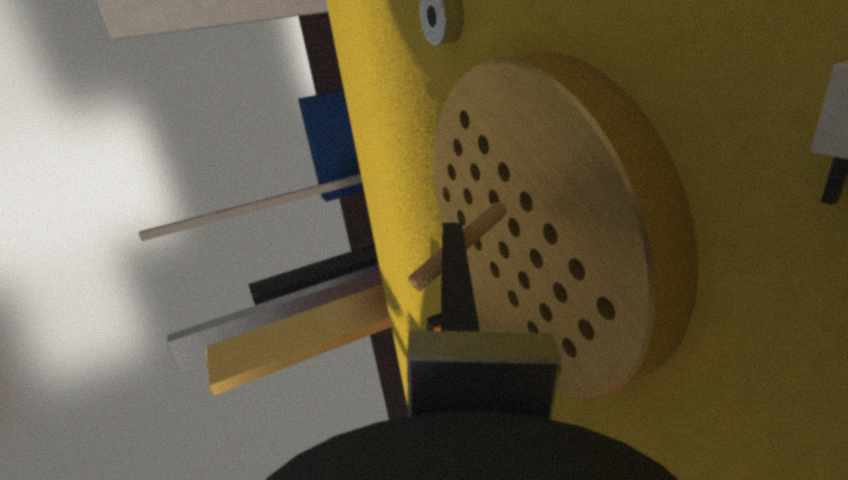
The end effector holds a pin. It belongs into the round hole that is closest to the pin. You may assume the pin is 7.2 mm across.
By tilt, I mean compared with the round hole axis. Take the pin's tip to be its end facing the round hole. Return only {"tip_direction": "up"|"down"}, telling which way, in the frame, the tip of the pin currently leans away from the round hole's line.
{"tip_direction": "up"}
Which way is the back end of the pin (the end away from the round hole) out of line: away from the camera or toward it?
Toward it
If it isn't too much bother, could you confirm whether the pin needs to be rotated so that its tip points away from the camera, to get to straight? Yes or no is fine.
No
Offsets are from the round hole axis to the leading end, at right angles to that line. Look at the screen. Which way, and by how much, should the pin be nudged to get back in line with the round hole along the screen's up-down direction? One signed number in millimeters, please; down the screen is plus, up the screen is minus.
+1 mm
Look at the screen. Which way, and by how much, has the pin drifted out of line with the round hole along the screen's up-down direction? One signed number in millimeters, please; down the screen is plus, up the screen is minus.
-1 mm
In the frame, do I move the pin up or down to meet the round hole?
down
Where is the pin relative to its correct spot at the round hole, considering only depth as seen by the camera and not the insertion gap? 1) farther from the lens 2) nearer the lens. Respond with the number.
1
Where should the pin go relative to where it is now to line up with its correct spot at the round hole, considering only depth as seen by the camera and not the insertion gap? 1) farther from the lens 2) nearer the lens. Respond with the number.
2
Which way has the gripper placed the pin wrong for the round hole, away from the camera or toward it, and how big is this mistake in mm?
Away from the camera, 4 mm.
